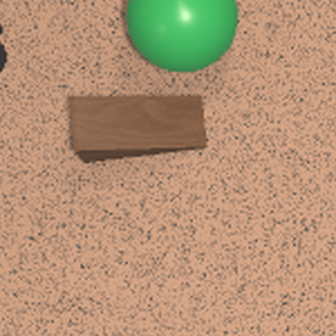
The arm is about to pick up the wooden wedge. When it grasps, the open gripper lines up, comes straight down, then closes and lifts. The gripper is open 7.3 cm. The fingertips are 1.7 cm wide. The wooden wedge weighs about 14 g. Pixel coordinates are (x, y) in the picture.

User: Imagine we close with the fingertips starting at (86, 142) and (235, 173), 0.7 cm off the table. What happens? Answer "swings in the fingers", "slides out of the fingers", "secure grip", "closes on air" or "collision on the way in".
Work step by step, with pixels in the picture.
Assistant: Way in: a finger hits the wooden wedge at (73, 119).
Answer: collision on the way in
